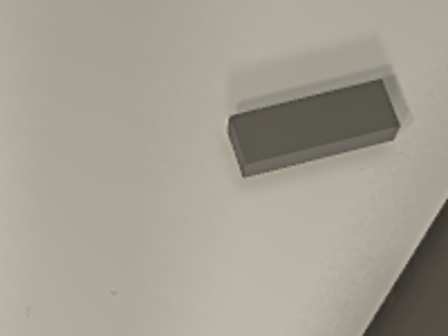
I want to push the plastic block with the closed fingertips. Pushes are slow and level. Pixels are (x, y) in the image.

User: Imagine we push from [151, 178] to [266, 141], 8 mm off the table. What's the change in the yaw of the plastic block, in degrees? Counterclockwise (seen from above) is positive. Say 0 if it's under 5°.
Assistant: 0
